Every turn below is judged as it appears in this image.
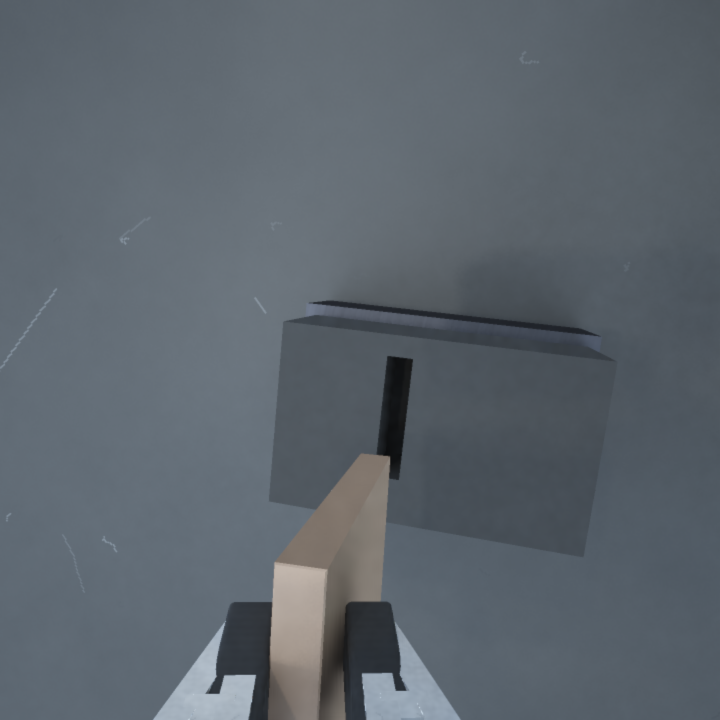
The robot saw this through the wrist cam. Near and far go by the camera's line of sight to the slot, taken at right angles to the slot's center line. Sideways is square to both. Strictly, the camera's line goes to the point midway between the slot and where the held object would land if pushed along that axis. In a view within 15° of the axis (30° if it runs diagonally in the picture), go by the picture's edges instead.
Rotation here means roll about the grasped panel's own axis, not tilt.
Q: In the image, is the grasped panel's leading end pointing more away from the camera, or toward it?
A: away
